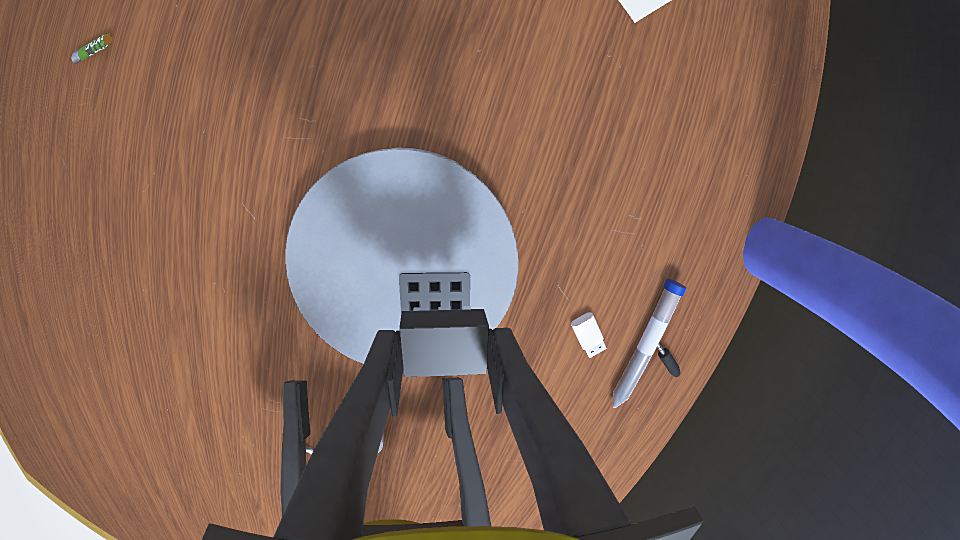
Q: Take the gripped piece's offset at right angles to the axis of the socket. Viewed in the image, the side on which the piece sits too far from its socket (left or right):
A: Right
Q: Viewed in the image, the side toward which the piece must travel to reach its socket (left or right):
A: Left
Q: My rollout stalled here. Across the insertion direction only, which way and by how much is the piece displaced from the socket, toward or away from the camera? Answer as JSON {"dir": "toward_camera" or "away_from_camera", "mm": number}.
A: {"dir": "toward_camera", "mm": 1.6}
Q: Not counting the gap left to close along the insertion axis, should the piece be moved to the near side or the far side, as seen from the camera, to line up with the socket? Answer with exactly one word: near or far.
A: far
